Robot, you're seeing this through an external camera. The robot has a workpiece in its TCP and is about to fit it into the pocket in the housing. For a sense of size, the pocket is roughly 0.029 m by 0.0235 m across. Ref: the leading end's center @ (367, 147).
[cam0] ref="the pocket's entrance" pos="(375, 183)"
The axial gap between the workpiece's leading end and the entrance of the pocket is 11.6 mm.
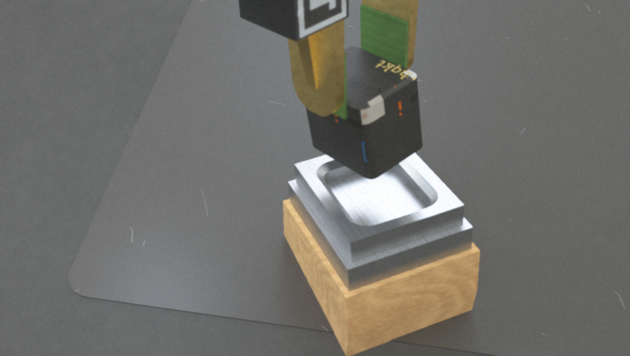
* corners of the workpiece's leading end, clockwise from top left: (313, 146), (362, 116), (422, 147), (371, 181)
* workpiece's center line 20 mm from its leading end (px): (359, 87)
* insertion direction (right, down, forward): [0.06, 0.80, 0.60]
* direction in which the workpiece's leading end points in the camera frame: [0.15, 0.78, 0.61]
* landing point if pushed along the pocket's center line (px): (368, 180)
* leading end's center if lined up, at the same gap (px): (374, 150)
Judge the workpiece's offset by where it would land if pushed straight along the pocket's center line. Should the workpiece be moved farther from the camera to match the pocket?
No
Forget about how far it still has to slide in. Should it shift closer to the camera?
Yes
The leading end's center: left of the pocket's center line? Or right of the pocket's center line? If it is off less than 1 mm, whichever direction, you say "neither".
left
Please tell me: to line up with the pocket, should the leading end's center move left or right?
right
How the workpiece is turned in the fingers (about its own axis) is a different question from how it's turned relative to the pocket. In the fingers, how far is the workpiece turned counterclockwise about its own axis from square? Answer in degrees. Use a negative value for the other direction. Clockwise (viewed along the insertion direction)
-5
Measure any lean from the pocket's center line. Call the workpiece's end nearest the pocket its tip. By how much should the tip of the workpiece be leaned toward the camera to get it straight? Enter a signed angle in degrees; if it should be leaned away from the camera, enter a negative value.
2°
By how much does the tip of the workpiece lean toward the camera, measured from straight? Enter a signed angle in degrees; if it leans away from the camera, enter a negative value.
-2°
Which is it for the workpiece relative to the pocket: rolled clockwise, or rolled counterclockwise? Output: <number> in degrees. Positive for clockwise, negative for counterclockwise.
-17
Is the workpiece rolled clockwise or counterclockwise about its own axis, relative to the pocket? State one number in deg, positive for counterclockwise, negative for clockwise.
17
